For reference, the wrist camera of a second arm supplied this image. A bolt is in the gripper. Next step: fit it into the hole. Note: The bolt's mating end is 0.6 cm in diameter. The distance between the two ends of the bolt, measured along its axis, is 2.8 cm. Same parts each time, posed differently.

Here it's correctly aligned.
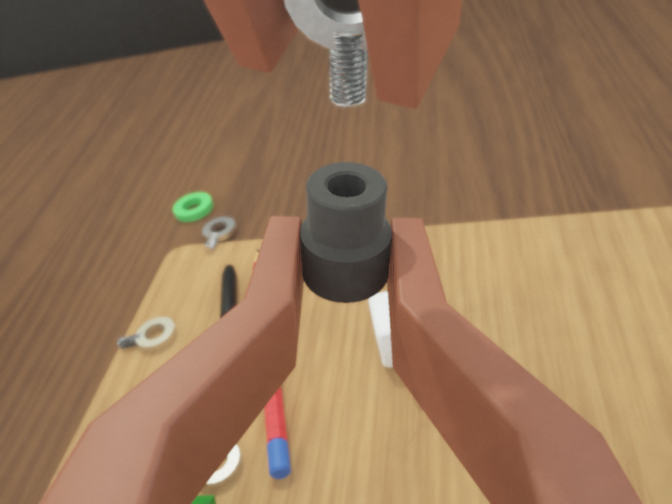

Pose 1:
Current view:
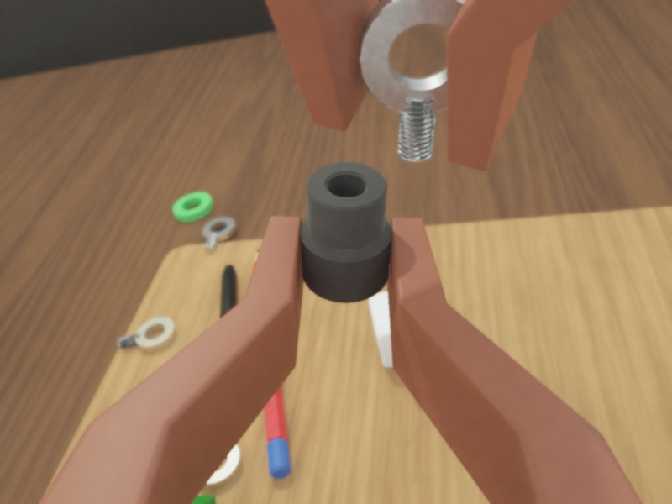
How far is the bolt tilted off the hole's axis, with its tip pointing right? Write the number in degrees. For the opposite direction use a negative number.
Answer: 1
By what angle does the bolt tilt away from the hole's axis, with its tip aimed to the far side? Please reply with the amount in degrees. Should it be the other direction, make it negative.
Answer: 1
